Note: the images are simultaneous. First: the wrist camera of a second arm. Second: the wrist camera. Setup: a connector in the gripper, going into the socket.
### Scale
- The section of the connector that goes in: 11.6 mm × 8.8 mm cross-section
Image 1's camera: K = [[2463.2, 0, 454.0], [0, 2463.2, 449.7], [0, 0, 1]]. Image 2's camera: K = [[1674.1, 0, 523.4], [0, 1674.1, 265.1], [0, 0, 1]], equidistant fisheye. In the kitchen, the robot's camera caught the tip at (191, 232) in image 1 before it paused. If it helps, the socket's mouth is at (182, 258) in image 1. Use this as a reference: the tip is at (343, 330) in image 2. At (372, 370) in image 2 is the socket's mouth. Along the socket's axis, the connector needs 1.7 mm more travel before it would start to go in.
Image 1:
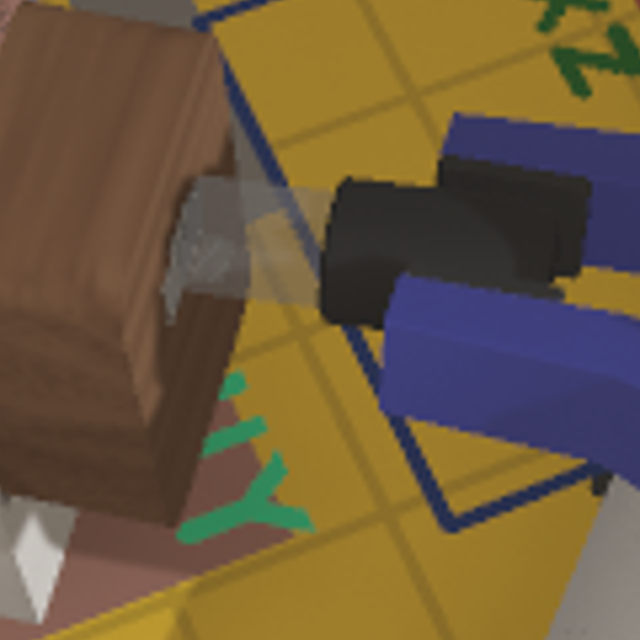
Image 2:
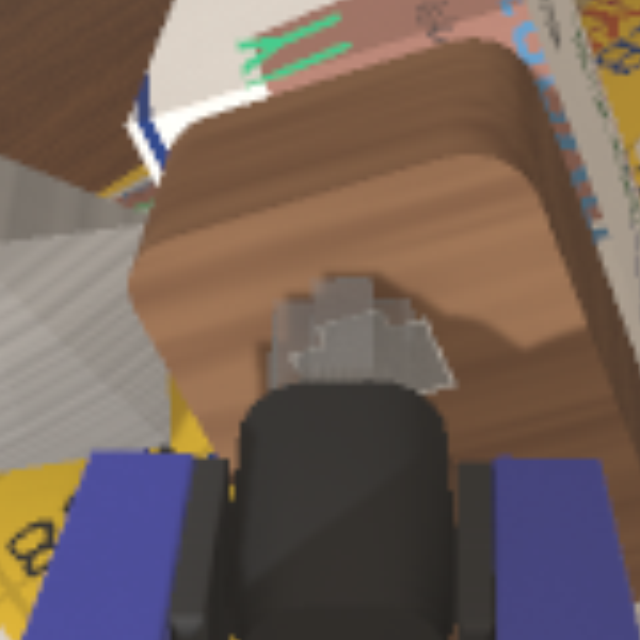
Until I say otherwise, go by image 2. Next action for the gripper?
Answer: Tilt the connector's back end 4° left, pivoting on its tip. Turn it 20° counterclockwise, as seen from its back end. Shift the connector 3 mm right and 5 mm farther from the camera. Then guide it straight in.
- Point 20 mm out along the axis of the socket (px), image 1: (362, 292)
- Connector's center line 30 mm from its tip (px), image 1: (472, 266)
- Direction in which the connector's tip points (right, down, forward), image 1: [-0.99, -0.13, 0.07]
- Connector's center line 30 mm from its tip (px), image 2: (343, 575)
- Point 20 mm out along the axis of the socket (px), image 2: (357, 527)
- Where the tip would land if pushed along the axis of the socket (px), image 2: (345, 318)
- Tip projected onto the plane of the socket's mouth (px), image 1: (176, 229)
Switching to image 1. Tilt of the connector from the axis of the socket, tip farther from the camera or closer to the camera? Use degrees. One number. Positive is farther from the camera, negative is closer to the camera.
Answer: -2
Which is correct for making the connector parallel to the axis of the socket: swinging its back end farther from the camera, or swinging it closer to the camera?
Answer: Closer
